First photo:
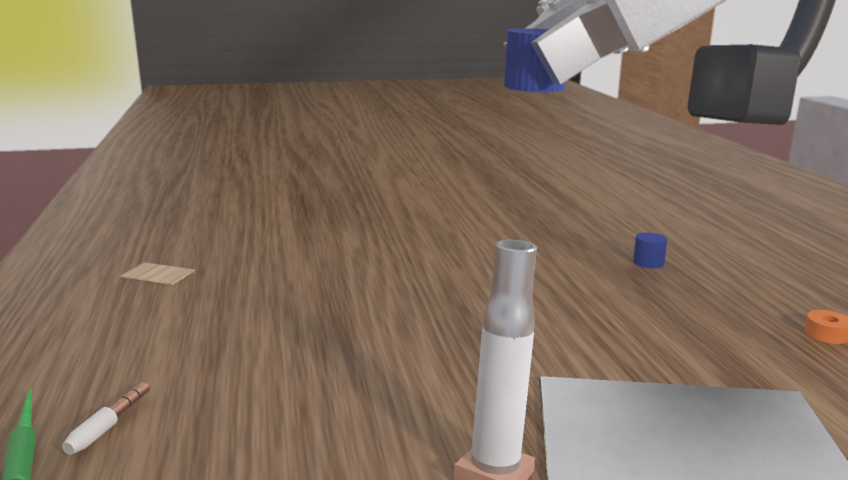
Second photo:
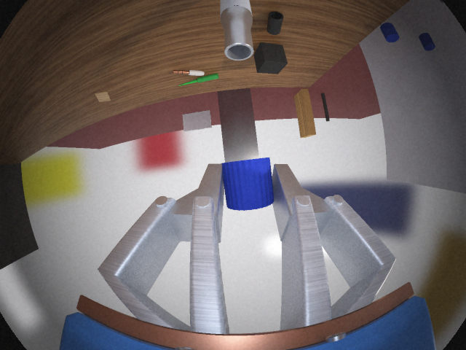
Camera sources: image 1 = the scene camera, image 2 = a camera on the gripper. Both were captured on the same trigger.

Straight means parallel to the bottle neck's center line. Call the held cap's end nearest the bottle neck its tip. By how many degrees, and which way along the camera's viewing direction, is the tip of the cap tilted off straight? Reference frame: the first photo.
6° away from the camera

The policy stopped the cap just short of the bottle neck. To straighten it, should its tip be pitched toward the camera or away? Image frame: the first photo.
Its tip should be pitched toward the camera.

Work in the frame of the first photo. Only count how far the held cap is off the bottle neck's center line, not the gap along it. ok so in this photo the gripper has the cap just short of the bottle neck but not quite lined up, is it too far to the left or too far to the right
too far to the right
